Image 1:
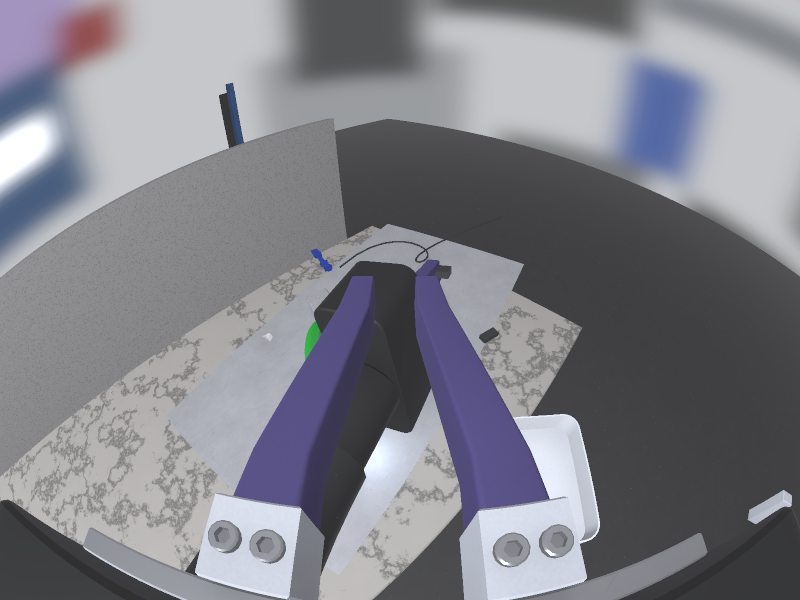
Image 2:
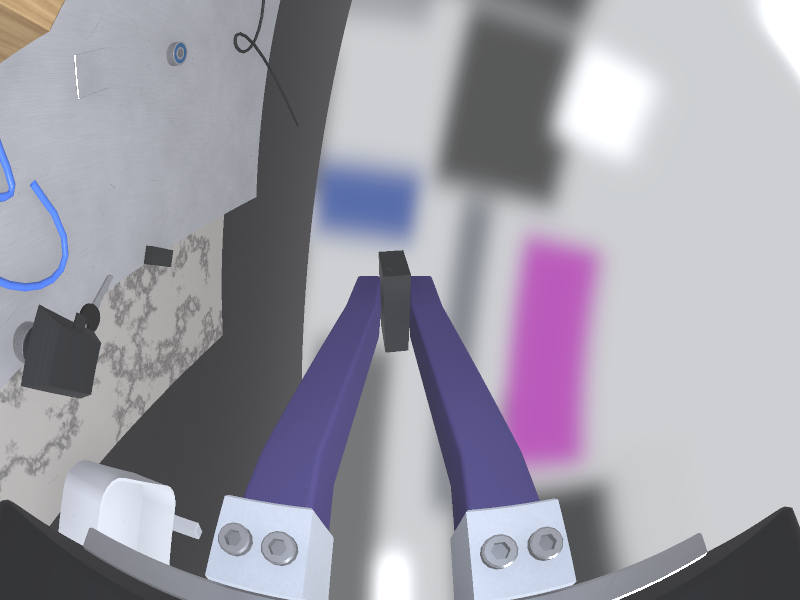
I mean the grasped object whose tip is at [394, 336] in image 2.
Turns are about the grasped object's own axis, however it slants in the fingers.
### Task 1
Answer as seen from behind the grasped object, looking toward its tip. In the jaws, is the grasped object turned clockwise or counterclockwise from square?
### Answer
counterclockwise

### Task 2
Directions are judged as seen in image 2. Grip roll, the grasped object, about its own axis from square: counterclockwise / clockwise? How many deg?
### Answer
8.3° counterclockwise

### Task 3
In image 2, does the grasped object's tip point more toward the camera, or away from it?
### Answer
away

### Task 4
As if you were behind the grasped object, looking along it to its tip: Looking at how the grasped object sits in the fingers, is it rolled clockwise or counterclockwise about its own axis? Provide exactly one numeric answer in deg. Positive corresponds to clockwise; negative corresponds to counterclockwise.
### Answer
-8.3
